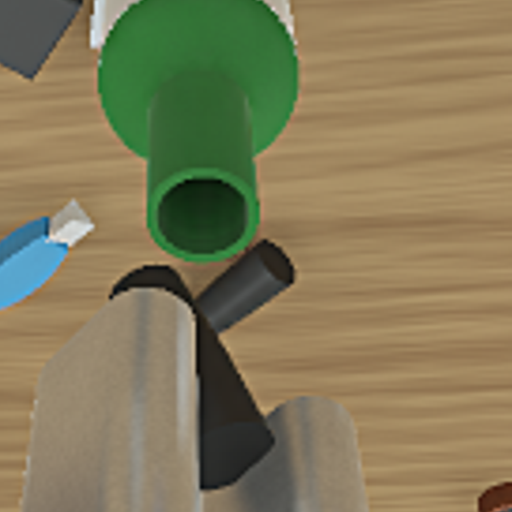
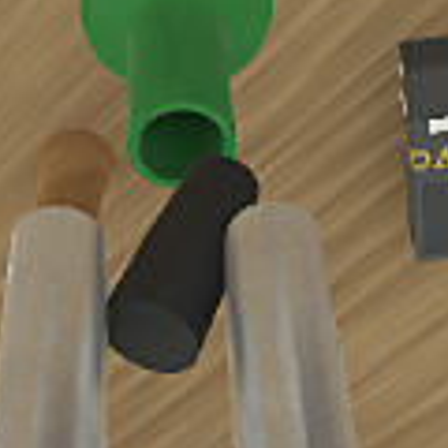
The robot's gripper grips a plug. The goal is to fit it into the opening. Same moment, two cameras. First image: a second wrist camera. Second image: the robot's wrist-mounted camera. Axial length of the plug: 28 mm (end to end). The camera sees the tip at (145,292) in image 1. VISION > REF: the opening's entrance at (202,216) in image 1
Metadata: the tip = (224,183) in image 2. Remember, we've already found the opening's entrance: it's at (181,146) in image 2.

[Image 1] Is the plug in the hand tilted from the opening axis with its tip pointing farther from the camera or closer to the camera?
Closer

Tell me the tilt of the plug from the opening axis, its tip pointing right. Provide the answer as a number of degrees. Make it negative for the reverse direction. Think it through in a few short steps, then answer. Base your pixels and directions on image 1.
Tip at (145,292)
20 mm back along its center line: (200,408)
If it were straight, that would be at (142,395)
The difference has a component of 57.5 px right
At about 8.57 px/mm, that's 57.5 / 8.57 = 6.7 mm
Its rear end leans asin(6.7 / 20) = 20° that way, so its tip points left
=> -20
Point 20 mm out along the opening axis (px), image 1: (205,304)
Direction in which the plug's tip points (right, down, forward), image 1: [-0.33, -0.72, 0.61]
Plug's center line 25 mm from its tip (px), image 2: (156,320)
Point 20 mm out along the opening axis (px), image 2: (185,236)
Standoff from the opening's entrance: 16.1 mm
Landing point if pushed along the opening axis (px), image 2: (218,113)
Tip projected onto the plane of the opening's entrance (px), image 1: (147,223)
